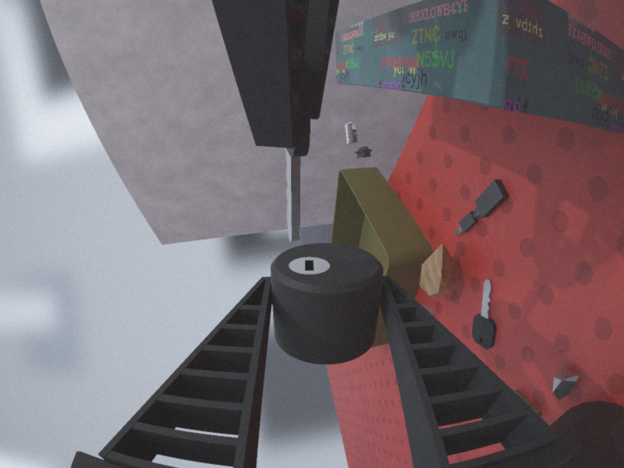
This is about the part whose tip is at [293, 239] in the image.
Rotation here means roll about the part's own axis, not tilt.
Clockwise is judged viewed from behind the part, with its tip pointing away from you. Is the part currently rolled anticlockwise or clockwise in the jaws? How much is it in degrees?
anticlockwise, 26 degrees
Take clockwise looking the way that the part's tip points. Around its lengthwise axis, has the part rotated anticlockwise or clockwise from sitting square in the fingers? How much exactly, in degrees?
anticlockwise, 26 degrees
